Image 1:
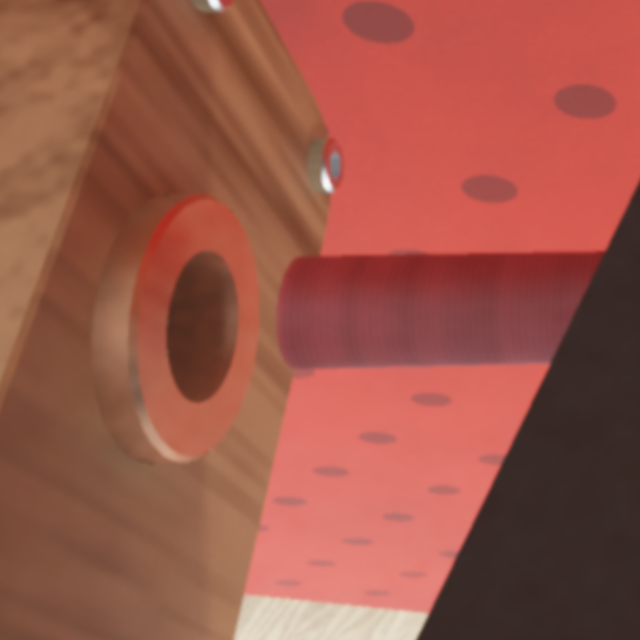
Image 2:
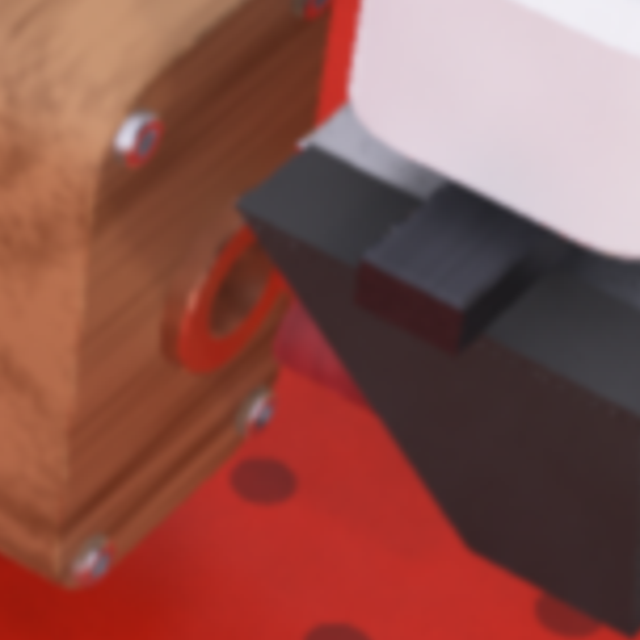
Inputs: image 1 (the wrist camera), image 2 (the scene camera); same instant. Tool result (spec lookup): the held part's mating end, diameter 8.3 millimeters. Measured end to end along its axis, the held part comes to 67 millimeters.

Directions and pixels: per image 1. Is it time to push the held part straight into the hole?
Yes. It's lined up and straight, so guide it straight in.
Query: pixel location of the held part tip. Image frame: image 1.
(299, 312)
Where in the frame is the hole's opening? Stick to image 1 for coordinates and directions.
(204, 325)
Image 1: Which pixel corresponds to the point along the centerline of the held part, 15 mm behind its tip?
(506, 308)
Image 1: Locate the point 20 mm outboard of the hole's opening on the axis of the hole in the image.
(483, 319)
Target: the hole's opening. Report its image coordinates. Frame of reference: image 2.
(241, 288)
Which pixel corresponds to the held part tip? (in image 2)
(298, 324)
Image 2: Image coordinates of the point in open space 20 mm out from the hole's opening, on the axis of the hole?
(417, 382)
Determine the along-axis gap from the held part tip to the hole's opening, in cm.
0.66 cm
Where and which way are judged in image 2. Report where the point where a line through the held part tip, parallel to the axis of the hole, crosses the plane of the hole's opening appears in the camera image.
(241, 294)
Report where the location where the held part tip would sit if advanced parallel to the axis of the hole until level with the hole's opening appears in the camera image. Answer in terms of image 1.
(207, 314)
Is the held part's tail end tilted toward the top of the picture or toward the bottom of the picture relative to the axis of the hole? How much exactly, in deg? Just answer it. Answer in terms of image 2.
0°
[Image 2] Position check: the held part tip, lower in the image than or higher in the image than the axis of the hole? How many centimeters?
Lower, 0.05 cm
